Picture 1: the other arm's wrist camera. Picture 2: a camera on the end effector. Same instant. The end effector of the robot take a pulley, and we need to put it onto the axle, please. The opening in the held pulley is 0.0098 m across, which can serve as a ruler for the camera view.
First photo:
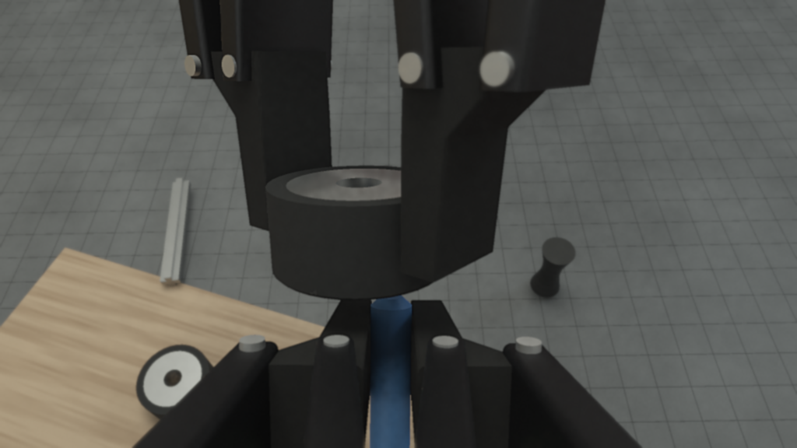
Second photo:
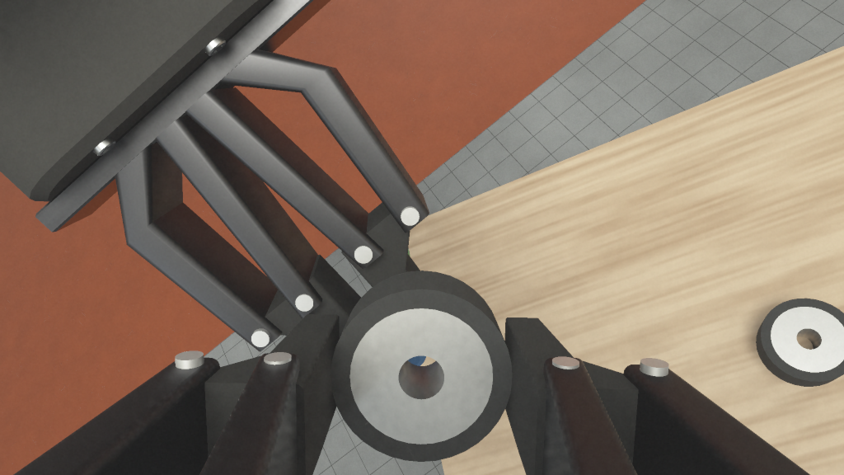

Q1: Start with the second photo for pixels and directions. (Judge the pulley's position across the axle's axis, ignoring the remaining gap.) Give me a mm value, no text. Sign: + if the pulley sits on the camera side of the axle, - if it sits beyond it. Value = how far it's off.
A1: 7.4

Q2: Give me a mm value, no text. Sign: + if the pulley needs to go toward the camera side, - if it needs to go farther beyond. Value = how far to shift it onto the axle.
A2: -7.4

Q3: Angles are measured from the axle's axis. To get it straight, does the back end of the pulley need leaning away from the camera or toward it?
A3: Away from the camera

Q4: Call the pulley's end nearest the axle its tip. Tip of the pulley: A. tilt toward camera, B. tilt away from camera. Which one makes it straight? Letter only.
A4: A

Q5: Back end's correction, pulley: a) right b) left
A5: a

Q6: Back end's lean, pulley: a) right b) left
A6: b
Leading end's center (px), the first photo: [361, 264]
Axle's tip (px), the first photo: [391, 296]
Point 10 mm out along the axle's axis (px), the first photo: [391, 254]
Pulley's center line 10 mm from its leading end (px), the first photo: [360, 222]
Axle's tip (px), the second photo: [409, 358]
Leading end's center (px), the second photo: [421, 347]
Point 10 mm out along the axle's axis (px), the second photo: [413, 379]
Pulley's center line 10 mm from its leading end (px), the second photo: [421, 362]
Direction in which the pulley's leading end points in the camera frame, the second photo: [0.01, -0.16, 0.99]
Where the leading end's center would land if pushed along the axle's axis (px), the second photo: [418, 331]
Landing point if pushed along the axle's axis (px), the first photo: [360, 301]

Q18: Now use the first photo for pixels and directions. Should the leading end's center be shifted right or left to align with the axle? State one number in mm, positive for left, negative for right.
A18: -7.0

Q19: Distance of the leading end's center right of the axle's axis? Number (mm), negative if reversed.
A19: -7.0
